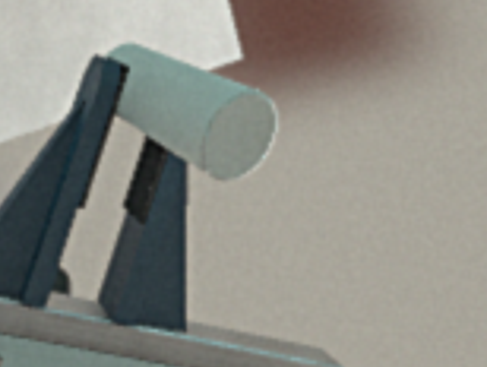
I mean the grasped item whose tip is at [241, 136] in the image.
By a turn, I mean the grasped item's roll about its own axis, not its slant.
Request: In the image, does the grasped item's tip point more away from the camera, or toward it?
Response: Toward
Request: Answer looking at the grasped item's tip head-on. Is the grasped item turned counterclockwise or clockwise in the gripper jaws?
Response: Clockwise
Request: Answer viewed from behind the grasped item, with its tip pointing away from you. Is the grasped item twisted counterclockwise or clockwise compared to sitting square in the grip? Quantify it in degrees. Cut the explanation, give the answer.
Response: 14.5° counterclockwise
